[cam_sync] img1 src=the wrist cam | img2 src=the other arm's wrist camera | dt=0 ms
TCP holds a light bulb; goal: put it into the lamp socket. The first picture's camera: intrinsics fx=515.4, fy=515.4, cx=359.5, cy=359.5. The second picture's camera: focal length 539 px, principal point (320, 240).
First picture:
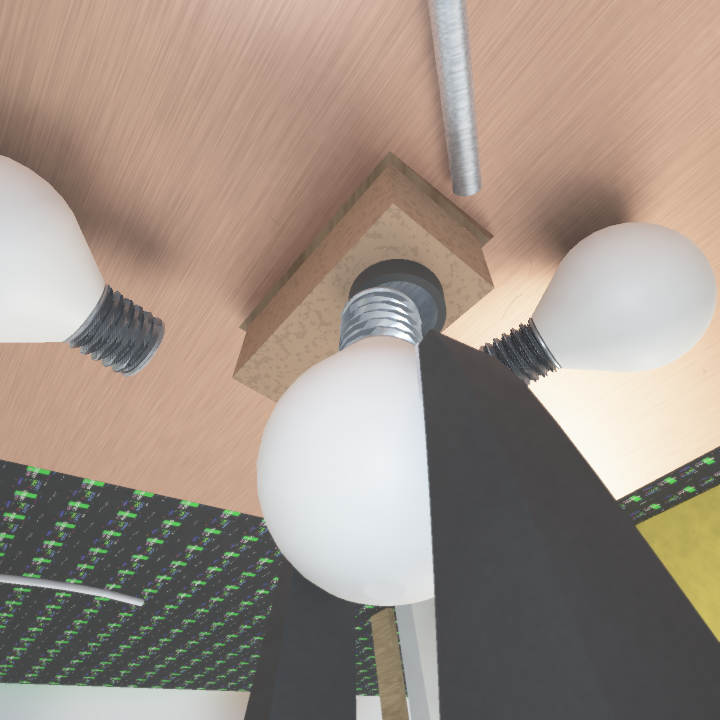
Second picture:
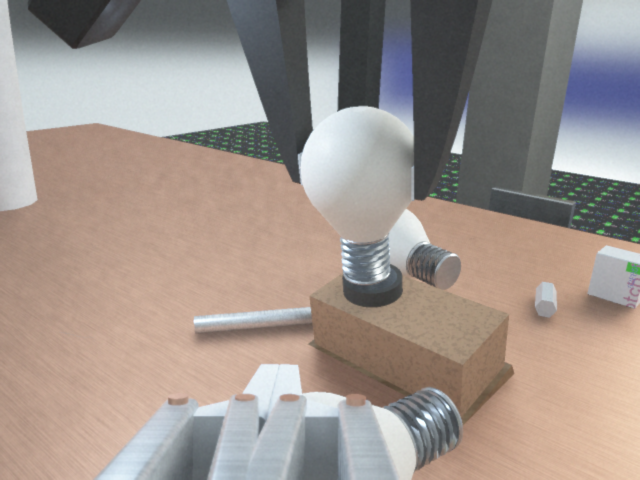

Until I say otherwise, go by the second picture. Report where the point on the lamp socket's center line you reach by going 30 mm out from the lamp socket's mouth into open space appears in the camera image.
(369, 228)
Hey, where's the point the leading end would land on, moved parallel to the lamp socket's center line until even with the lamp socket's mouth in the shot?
(366, 282)
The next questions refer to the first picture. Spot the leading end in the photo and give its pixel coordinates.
(380, 318)
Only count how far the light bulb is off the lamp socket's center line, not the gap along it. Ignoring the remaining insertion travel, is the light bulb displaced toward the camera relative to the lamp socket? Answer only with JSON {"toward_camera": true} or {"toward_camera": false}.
{"toward_camera": true}
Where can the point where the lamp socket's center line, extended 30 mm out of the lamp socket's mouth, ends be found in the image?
(400, 376)
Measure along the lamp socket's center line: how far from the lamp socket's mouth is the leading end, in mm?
6 mm
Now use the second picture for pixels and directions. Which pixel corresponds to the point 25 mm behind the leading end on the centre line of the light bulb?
(364, 232)
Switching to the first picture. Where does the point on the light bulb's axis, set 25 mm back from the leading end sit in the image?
(381, 370)
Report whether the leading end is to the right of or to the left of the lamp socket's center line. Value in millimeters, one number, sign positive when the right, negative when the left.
-5
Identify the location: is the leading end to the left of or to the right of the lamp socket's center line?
Left
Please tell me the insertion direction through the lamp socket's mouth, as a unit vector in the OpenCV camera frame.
[0.02, -0.65, 0.76]
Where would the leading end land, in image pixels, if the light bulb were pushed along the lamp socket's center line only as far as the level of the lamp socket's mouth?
(380, 308)
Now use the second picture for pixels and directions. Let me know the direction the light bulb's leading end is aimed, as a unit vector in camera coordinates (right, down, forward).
[0.09, 0.88, 0.47]
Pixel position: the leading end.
(366, 273)
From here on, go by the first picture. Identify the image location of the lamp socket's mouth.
(396, 316)
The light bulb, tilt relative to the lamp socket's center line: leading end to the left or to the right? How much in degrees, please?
0.0 deg
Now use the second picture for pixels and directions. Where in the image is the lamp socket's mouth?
(372, 276)
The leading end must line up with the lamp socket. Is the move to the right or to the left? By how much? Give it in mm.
Right, 3 mm
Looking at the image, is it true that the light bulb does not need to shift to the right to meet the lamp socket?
No
